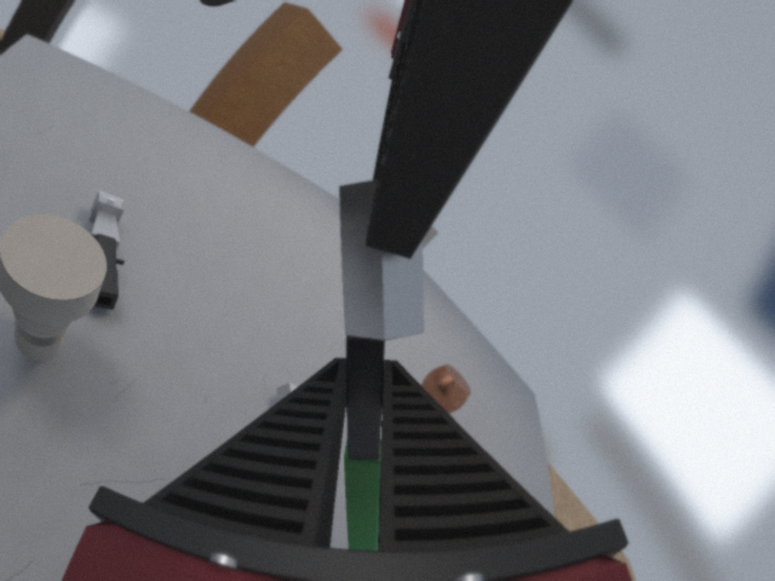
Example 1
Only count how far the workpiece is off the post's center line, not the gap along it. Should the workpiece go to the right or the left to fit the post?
It should go to the left.
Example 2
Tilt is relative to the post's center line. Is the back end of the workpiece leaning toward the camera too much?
No
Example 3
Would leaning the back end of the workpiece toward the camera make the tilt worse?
No
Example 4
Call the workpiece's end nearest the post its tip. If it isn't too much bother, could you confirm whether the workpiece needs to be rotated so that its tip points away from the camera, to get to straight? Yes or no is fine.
Yes
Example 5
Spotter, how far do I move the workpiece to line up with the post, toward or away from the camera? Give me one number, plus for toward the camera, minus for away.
-4.2 mm
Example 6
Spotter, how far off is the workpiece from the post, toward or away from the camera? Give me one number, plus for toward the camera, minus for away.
+4.2 mm
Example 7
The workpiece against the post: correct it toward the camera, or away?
away
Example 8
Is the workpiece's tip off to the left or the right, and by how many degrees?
The right, 4°
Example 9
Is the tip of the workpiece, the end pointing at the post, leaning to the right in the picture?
Yes
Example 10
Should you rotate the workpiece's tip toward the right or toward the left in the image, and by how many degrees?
Toward the left, 4°
